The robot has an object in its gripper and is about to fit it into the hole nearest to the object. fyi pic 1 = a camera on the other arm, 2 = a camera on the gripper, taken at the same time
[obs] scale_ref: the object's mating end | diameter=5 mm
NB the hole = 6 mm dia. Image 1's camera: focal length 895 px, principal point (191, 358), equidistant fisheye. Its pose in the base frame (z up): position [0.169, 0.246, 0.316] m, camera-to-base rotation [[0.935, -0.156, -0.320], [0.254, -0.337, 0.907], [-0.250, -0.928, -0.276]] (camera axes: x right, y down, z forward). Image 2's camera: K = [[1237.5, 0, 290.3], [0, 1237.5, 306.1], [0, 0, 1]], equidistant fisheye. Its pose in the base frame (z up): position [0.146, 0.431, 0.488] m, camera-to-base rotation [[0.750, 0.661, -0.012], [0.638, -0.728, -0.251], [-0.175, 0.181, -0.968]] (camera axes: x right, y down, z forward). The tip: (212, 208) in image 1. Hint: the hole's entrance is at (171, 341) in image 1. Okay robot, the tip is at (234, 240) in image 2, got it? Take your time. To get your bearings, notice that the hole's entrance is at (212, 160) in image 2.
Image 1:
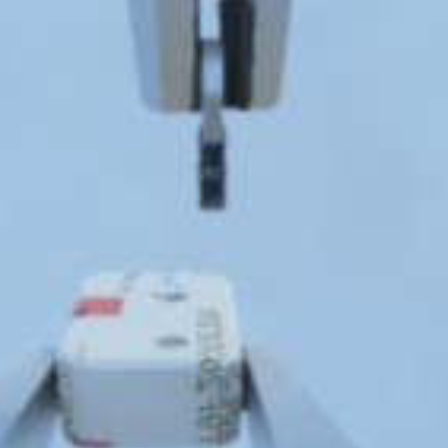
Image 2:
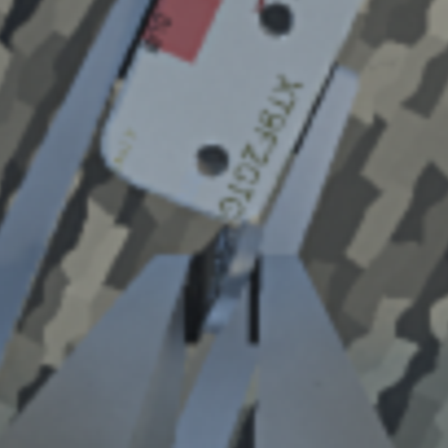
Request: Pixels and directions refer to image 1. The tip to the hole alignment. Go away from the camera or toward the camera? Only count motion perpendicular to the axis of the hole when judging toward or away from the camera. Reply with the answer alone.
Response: away
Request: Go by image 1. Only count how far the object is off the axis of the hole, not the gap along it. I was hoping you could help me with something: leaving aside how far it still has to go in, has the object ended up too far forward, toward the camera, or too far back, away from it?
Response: forward
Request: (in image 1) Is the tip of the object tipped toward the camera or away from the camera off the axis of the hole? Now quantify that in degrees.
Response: toward, 0.7 degrees
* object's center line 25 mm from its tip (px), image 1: (210, 52)
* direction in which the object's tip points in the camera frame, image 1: [0.02, 0.94, 0.34]
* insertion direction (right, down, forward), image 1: [0.00, 0.94, 0.35]
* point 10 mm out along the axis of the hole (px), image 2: (209, 174)
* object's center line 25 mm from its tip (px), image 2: (228, 290)
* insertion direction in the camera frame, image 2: [-0.03, -0.35, 0.94]
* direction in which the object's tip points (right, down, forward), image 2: [-0.02, -0.33, 0.94]
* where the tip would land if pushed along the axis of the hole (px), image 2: (236, 199)
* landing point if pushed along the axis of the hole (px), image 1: (211, 351)
